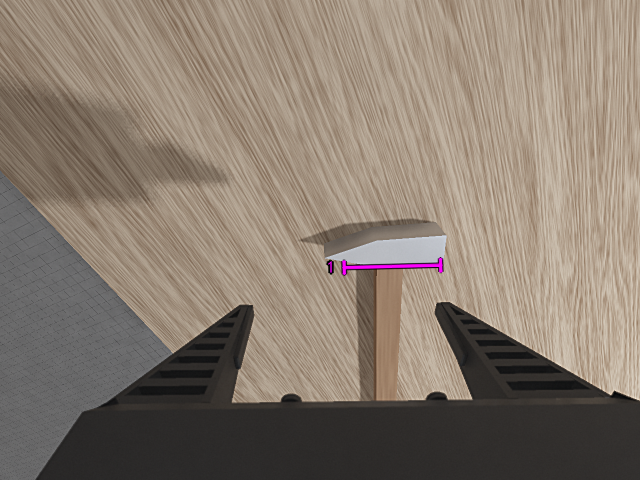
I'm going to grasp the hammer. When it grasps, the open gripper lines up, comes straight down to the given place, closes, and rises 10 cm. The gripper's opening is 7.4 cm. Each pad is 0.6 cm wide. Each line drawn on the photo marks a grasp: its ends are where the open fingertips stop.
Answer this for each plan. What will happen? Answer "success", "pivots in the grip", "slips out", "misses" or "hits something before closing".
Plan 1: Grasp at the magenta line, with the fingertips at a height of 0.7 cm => success
